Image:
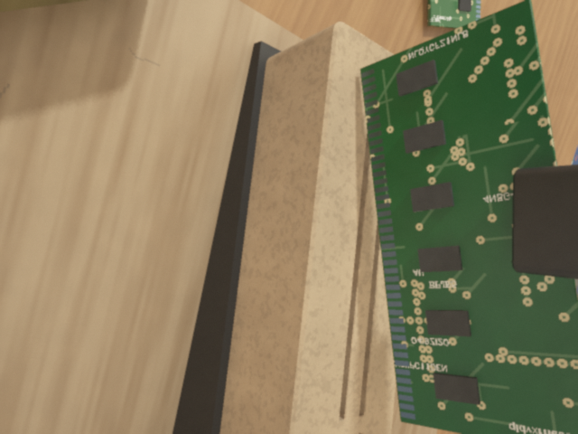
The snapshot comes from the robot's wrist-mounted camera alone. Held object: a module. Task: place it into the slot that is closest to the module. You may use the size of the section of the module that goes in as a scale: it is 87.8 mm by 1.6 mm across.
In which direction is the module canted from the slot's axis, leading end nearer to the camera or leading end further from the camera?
Nearer

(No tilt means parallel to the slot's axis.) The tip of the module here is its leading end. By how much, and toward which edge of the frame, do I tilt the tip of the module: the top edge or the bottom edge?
8° toward the top edge

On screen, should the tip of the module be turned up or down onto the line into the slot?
up

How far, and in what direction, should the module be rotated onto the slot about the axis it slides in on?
9 degrees clockwise

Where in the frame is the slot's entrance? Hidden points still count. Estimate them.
(359, 245)

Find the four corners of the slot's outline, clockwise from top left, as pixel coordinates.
(371, 89), (376, 91), (345, 412), (340, 413)

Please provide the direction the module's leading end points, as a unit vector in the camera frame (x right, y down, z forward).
[-0.76, 0.13, 0.64]

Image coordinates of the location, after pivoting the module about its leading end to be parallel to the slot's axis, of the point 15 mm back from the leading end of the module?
(434, 240)

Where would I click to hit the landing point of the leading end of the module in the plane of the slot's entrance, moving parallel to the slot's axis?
(360, 237)
